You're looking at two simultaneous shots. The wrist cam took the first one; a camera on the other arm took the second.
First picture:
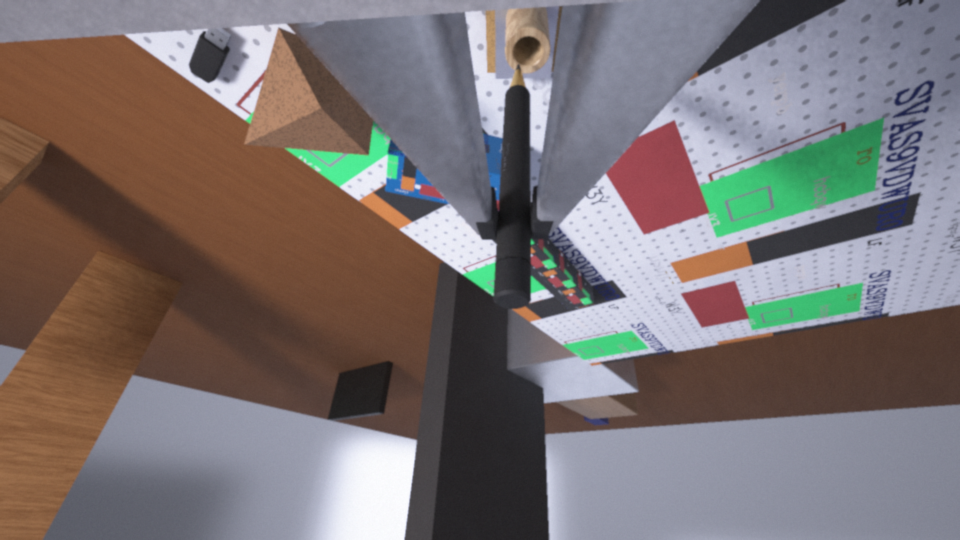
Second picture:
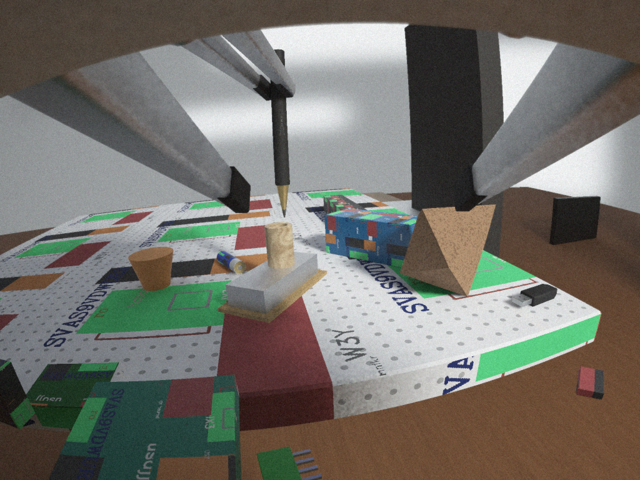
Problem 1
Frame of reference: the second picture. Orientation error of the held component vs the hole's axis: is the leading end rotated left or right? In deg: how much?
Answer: Left, 1°

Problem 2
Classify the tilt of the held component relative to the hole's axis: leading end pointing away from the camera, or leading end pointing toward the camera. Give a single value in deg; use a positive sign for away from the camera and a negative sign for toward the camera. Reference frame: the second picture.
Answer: 1

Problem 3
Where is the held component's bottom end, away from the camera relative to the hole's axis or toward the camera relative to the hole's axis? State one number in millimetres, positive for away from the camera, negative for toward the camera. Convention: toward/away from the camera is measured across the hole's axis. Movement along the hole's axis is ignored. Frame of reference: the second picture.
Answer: 0.7

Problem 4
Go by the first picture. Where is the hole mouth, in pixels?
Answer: [527, 52]

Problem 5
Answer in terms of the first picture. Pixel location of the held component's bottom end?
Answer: [518, 65]

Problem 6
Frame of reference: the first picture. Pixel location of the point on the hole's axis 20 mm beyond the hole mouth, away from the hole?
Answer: [528, 72]

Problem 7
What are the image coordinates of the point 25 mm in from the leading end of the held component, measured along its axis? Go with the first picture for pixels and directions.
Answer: [517, 92]

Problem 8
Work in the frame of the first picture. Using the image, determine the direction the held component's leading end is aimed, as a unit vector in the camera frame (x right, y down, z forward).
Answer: [0.07, -0.84, 0.54]

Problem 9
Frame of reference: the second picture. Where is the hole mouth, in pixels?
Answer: [278, 225]

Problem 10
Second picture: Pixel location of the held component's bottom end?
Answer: [284, 217]

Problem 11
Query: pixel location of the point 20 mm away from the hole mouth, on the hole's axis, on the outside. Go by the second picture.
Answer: [276, 202]

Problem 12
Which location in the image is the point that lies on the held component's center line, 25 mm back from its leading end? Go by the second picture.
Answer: [282, 189]

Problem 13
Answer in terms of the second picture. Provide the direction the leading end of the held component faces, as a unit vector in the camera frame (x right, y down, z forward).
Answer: [0.04, 0.96, 0.28]

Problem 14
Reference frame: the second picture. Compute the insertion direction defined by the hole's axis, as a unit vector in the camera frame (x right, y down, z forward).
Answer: [0.05, 0.96, 0.26]

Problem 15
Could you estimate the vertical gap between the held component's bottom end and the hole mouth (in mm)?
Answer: 6.2 mm

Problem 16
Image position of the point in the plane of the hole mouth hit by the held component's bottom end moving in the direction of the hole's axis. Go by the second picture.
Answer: [285, 224]

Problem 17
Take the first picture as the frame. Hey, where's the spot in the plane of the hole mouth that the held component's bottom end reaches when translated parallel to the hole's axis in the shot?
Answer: [518, 59]

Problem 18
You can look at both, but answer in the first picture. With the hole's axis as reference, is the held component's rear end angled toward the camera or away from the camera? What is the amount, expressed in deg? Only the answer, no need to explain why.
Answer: 0°

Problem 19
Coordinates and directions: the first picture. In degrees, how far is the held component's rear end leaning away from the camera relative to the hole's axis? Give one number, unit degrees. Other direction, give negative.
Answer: 0
